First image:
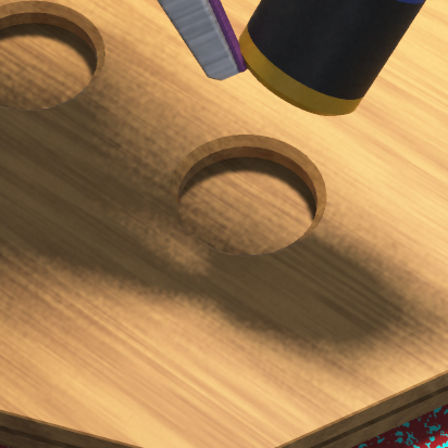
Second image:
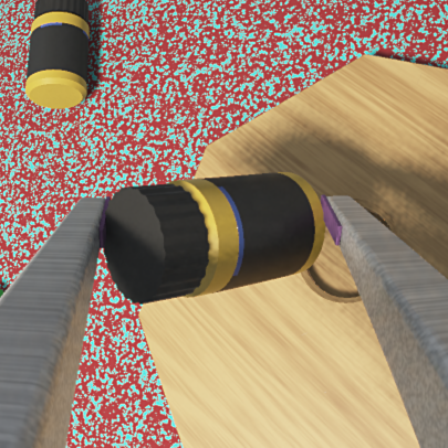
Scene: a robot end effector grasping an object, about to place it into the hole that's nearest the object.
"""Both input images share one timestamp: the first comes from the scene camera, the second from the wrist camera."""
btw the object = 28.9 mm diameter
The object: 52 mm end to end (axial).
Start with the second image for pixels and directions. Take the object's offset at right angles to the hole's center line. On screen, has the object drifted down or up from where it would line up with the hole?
Up
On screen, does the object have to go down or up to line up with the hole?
Down
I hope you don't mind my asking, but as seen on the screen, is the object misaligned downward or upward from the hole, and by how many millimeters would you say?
Upward, 1.6 mm
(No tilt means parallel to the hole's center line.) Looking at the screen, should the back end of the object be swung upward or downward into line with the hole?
upward
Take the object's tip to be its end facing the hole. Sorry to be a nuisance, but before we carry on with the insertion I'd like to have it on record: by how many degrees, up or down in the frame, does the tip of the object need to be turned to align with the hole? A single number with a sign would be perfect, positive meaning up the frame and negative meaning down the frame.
-14.2°
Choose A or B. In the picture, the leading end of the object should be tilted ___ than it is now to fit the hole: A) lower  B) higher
A
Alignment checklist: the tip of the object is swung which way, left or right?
right
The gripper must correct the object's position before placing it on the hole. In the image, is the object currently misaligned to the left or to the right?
To the left
